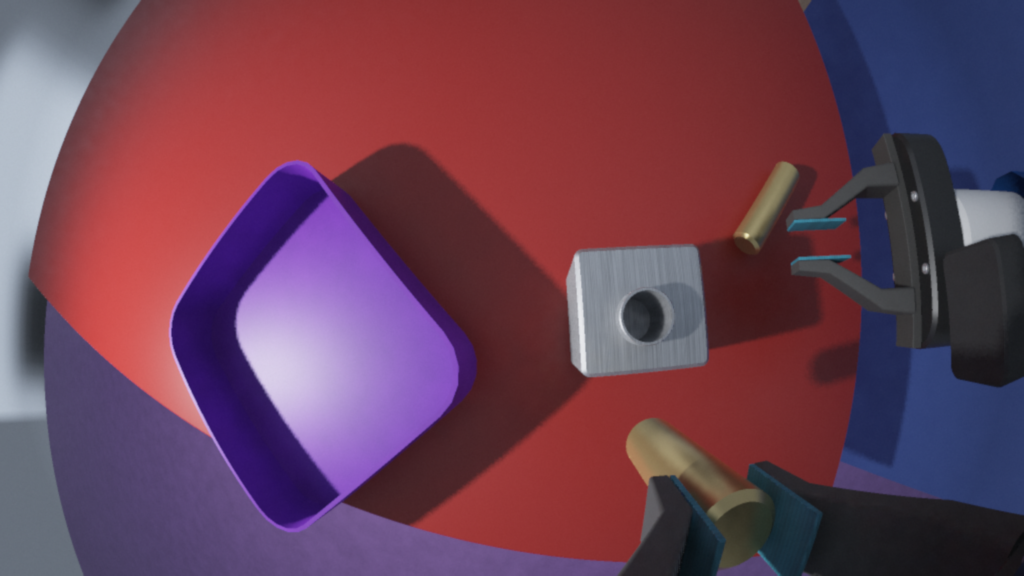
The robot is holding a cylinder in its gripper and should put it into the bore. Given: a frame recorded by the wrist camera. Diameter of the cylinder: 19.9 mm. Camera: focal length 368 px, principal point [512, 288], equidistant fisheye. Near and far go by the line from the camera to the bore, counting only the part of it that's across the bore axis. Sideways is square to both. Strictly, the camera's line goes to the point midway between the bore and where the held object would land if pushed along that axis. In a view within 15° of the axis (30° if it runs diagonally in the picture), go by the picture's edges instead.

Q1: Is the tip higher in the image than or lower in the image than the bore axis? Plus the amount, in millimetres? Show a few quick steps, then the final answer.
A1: Tip at [650, 441], bore at [648, 316]
Gap along the axis ≈ 4.4 mm
Pushed straight in, it lands at [647, 438]
Its miss has a component of 115.6 px down in the image
Scale that way ≈ 2.6 px/mm
Offset = 115.6 / 2.6 = 44.5 mm
Answer: Lower, 44.5 mm
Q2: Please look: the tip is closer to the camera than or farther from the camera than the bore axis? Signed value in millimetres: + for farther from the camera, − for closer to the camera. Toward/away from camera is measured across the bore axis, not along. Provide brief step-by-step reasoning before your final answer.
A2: Tip at [650, 441], bore at [648, 316]
Gap along the axis ≈ 4.4 mm
Pushed straight in, it lands at [647, 438]
Its miss has a component of 45.4 px farther from the camera
Scale that way ≈ 2.41 px/mm
Offset = 45.4 / 2.41 = 18.8 mm
Answer: 18.8
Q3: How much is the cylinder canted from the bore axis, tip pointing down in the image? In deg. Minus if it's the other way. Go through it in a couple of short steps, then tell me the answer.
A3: Tip at [650, 441]
50 mm back along its center line: [698, 492]
If it were straight, that would be at [700, 491]
The difference has a component of 2.3 px down in the image
At about 3.81 px/mm, that's 2.3 / 3.81 = 0.6 mm
Its rear end leans asin(0.6 / 50) = 1° that way, so its tip points up in the image
Answer: -1
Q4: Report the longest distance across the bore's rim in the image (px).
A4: 52 px
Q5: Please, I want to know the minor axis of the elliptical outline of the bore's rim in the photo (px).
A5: 49 px
